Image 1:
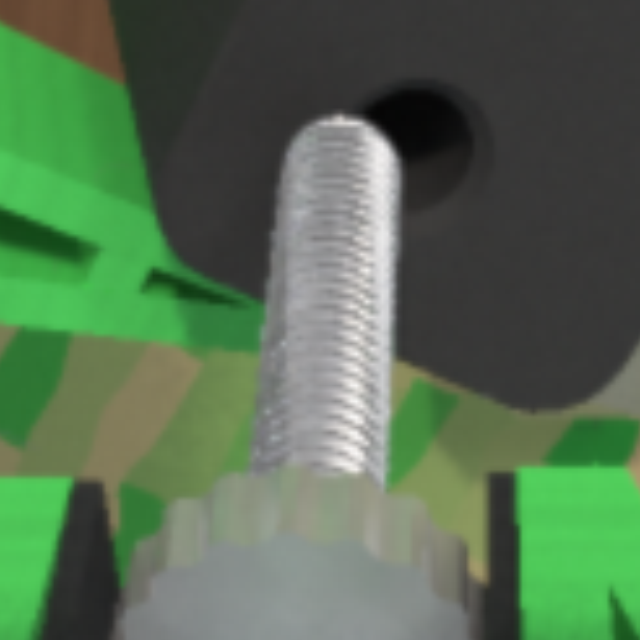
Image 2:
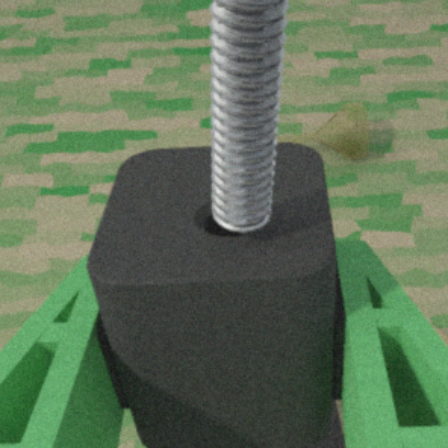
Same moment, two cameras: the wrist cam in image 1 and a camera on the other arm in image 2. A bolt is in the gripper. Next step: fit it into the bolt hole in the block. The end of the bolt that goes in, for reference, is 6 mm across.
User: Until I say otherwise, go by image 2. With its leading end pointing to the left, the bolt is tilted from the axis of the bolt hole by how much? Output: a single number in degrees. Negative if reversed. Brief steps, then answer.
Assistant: Leading end at (241, 214)
10 mm back along its center line: (244, 125)
If it were straight, that would be at (232, 115)
The difference has a component of 11.3 px to the right
At about 11.23 px/mm, that's 11.3 / 11.23 = 1.0 mm
Its tail end leans asin(1.0 / 10) = 6° that way, so its leading end points to the left
Final answer: 6
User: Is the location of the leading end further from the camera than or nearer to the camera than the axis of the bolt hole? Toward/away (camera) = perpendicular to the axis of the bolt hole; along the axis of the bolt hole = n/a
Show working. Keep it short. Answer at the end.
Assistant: Image 2: leading end at (241, 214), bolt hole at (233, 214)
Image 1: leading end at (341, 170), bolt hole at (412, 160)
Let g be the gap along the axis, d the offset away from image 2's camera, and s the offset to the right in image 2
s ≈ 0.8 mm
In image 2 it looks 0.0 mm out along the axis: 0.86 g + 0.51 d = 0.0
In image 1 it looks -3.5 mm across the axis (right is positive): 0.69 d - 0.73 s = -3.5
Solving: g = 2.5 mm, d = -4.2 mm
Final answer: Nearer
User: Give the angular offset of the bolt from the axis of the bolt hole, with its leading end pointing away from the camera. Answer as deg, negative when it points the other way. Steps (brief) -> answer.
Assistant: If it were straight, the bolt would be seen about 60° from end-on
It's seen about 49° from end-on
Its tail end leans 60 - 49 = 11° nearer to the camera, so its leading end points further from the camera
Final answer: 11
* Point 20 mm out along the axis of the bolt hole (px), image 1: (496, 369)
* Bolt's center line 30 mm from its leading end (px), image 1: (312, 535)
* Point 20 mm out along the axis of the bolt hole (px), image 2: (212, 10)
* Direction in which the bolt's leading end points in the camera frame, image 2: [-0.08, 0.59, 0.80]
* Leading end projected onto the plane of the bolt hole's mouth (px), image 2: (243, 235)
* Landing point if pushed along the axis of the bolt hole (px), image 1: (333, 147)
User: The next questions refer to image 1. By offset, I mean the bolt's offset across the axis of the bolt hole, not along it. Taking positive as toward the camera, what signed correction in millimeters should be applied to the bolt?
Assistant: -2.4 mm
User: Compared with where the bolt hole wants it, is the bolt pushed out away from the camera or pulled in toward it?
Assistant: Pulled in
